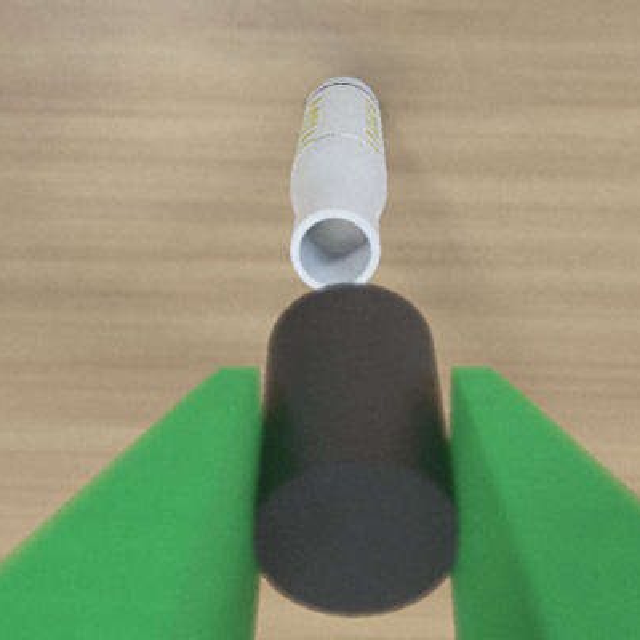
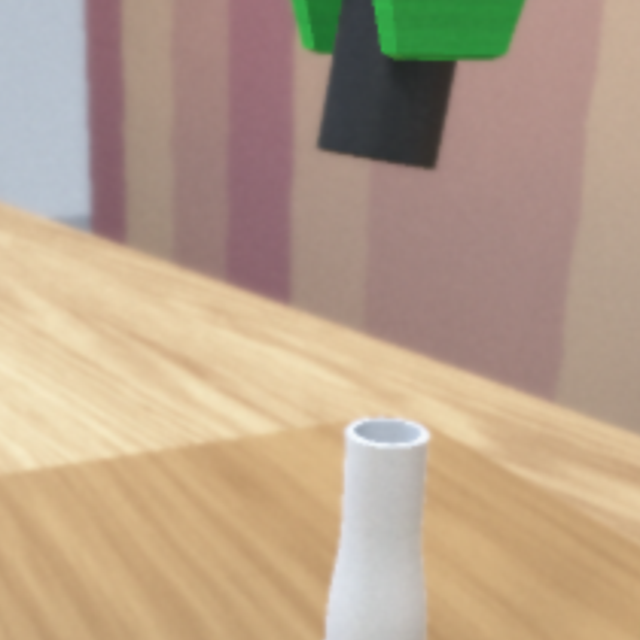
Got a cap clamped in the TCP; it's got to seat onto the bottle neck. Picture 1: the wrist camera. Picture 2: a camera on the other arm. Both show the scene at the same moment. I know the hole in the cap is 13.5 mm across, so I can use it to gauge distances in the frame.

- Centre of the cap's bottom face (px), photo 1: x=350, y=351
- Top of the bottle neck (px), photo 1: x=335, y=252
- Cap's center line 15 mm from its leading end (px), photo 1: x=354, y=450
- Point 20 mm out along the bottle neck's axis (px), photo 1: x=331, y=308
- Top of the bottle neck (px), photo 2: x=387, y=431
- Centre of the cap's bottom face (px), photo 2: x=375, y=160
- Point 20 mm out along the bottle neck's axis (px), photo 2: x=395, y=297
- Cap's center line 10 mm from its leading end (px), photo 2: x=389, y=84
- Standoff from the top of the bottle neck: 38.6 mm
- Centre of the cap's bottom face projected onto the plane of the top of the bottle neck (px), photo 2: x=361, y=429
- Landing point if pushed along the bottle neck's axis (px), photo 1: x=352, y=230
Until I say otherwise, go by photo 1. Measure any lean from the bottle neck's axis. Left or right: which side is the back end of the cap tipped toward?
Right
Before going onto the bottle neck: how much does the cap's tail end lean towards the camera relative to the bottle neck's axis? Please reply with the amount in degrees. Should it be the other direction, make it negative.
-10
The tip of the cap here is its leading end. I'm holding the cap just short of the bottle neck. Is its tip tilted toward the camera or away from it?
Toward the camera.
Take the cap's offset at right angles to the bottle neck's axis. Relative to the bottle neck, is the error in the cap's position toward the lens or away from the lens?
Toward the lens
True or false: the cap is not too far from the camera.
True
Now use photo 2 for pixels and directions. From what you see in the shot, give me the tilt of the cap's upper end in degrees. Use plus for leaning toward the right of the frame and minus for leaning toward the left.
8°
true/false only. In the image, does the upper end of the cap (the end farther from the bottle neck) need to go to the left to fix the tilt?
true
